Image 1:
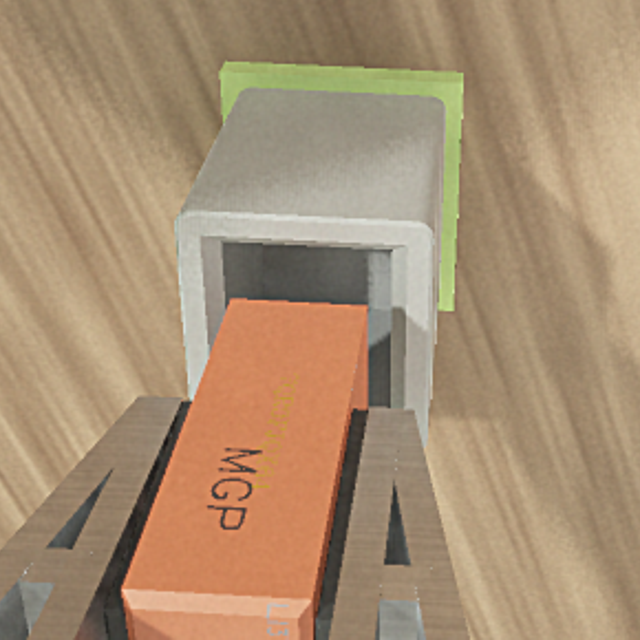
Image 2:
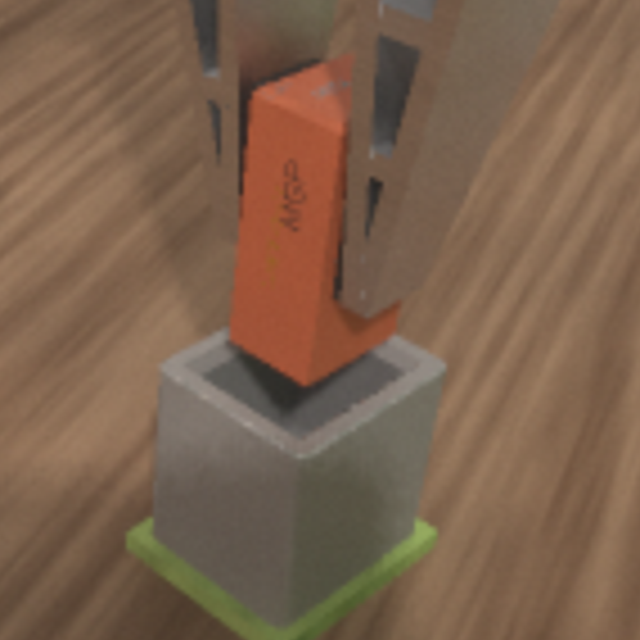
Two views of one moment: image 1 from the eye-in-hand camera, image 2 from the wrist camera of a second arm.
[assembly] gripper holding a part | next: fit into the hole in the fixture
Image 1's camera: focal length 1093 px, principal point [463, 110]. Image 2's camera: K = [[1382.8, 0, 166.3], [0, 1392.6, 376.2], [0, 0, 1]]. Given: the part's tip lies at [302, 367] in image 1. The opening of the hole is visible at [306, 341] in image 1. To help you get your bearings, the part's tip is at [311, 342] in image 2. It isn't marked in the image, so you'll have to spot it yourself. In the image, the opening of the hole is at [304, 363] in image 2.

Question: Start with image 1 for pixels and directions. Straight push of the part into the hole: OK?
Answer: Yes. It's lined up and straight, so slide it straight in.

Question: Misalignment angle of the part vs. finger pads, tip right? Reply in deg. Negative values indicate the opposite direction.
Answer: 0.5

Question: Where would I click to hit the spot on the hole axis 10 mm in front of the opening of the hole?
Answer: [290, 407]

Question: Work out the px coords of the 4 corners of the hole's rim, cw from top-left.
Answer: [217, 250], [390, 258], [388, 425], [228, 417]

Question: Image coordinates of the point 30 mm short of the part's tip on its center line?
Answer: [237, 622]

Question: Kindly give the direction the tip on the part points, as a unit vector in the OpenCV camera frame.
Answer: [0.03, -0.44, 0.90]

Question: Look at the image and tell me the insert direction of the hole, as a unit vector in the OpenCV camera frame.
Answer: [0.03, -0.44, 0.90]

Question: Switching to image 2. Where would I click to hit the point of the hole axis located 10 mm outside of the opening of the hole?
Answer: [312, 298]

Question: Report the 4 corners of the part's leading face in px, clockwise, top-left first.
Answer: [237, 345], [317, 302], [384, 339], [305, 386]

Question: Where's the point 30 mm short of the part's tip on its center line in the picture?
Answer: [340, 129]

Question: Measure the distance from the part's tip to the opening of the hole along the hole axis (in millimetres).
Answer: 3 mm

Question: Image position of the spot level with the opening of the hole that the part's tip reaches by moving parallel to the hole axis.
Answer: [309, 360]

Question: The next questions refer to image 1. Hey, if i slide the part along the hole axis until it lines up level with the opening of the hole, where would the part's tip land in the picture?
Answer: [307, 349]
